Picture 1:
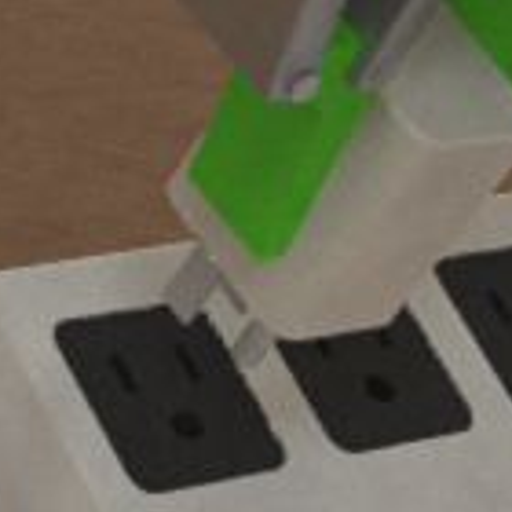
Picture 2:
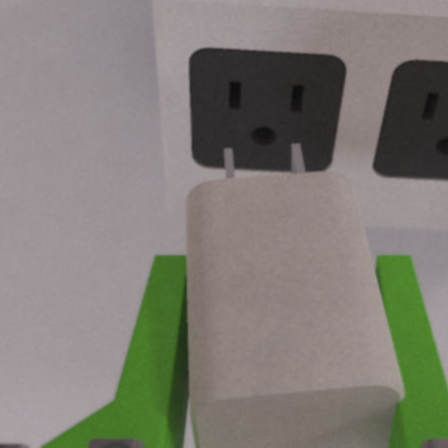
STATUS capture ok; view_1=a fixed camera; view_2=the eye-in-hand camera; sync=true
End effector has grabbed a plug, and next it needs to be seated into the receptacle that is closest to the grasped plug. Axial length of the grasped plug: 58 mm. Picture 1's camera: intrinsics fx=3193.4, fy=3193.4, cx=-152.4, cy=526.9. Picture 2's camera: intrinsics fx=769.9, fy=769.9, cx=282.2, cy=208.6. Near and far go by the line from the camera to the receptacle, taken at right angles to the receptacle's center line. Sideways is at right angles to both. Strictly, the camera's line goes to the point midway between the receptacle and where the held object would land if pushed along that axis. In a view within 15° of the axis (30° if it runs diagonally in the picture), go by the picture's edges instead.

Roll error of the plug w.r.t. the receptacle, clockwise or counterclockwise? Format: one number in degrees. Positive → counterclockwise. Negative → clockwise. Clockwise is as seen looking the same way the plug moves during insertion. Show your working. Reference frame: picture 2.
Across its tip, its midline runs from (226, 180) to (299, 174)
Matched to the receptacle, that would run from (226, 178) to (299, 176)
So it's rolled about 4° counterclockwise
=> 4
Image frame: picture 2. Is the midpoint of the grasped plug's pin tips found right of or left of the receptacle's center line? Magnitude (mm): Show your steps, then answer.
Tip at (262, 177), receptacle at (264, 115)
Gap along the axis ≈ 17.5 mm
Pushed straight in, it lands at (265, 116)
Its miss has a component of 0.2 px right
Scale that way ≈ 4.78 px/mm
Offset = 0.2 / 4.78 = 0.0 mm
=> 0.0 mm
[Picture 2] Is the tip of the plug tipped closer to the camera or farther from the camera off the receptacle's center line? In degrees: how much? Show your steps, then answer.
If it were straight, the plug would be seen about 47° from end-on
It's seen about 42° from end-on
Its back end leans 47 - 42 = 5° closer to the camera, so its tip points farther from the camera
=> 5 degrees farther
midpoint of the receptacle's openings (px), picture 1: (170, 394)
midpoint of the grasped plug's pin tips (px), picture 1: (221, 330)
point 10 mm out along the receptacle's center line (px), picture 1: (198, 357)
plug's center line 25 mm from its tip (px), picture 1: (305, 217)
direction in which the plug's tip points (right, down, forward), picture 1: [-0.42, 0.62, 0.66]
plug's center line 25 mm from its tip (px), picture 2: (275, 275)
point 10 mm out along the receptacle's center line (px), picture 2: (263, 149)
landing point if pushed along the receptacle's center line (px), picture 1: (171, 396)
